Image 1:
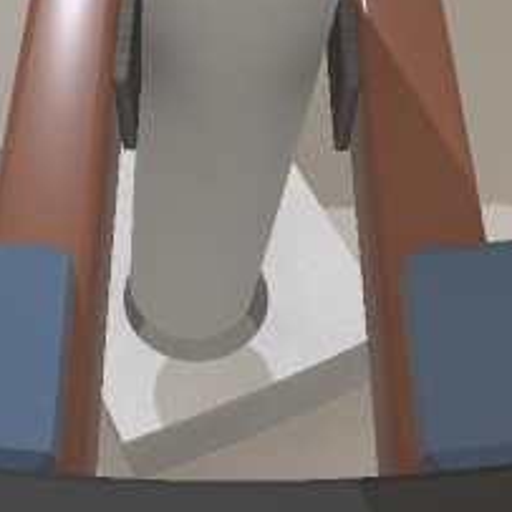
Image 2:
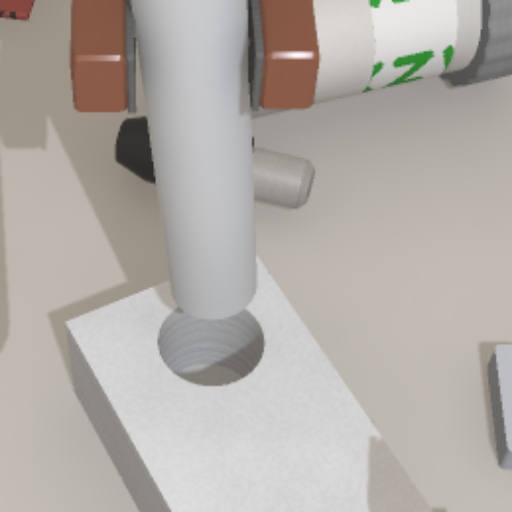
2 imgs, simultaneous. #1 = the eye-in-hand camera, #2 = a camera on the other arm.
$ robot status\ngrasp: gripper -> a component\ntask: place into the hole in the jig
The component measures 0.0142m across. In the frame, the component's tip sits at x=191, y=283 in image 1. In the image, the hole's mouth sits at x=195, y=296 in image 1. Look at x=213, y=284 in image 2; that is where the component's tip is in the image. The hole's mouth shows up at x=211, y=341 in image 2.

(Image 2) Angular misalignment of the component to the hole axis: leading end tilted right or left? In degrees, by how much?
5° right
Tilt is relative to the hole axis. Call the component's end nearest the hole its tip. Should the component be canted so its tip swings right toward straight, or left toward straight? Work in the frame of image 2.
Left
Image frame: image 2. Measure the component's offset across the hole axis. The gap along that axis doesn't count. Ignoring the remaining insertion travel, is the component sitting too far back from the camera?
Yes.
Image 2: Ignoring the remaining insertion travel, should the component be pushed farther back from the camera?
No.
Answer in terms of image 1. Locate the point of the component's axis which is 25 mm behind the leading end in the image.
x=208, y=184
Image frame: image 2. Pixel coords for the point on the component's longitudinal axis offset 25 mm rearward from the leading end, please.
x=204, y=178
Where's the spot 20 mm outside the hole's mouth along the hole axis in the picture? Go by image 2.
x=215, y=268
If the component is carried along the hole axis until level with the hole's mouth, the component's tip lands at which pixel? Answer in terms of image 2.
x=211, y=325
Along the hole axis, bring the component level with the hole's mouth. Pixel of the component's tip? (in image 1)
x=194, y=319
